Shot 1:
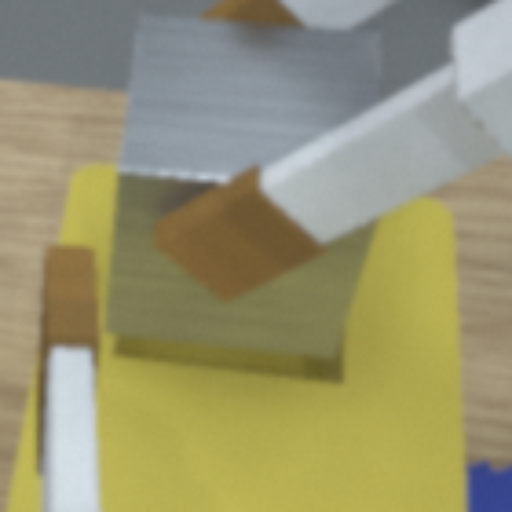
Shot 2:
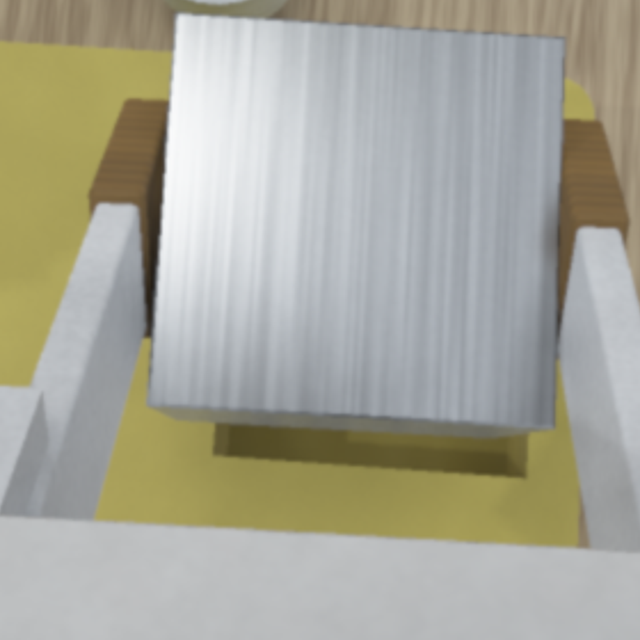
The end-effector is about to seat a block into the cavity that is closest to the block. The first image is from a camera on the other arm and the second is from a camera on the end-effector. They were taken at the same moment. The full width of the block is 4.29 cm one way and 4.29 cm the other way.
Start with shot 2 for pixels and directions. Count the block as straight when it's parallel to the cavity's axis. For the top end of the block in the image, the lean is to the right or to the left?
right
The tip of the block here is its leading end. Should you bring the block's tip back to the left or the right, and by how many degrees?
The right, 3°
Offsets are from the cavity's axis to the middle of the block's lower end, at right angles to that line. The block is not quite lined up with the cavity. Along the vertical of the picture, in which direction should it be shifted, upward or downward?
Downward
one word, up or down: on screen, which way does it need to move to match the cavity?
down
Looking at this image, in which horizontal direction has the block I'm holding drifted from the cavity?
To the left.
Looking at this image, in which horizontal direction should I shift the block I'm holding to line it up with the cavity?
To the right.
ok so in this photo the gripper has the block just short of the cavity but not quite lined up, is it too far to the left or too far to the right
too far to the left
